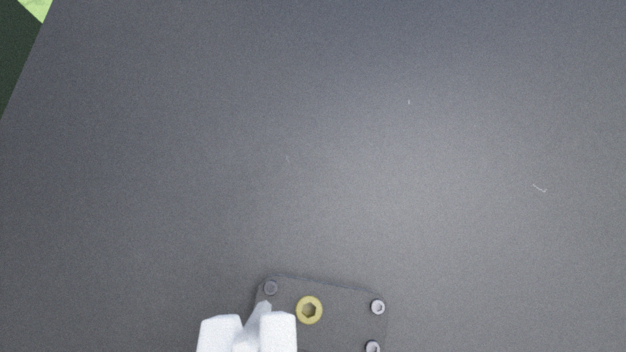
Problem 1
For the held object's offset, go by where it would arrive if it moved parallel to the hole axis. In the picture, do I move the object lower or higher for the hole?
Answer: Move it lower in the picture.
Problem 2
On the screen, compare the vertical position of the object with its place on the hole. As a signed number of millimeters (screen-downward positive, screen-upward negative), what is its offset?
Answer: -3.8 mm
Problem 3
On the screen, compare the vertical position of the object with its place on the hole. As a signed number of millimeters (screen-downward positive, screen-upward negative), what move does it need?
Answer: +3.8 mm
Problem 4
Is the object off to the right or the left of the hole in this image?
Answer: The left
